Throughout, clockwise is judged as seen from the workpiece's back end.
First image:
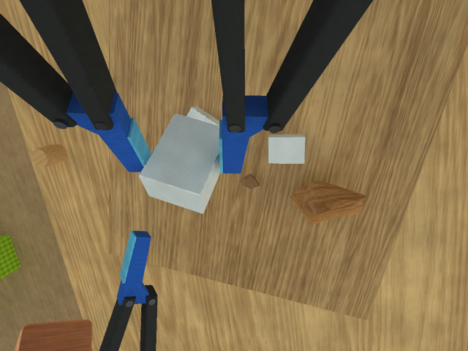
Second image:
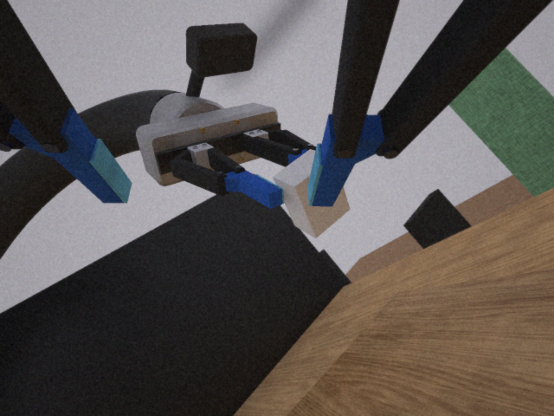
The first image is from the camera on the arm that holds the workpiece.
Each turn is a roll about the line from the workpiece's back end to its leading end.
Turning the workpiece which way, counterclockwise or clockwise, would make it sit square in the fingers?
Counterclockwise

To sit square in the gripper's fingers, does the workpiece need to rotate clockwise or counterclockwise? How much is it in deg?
Counterclockwise, 18.3°
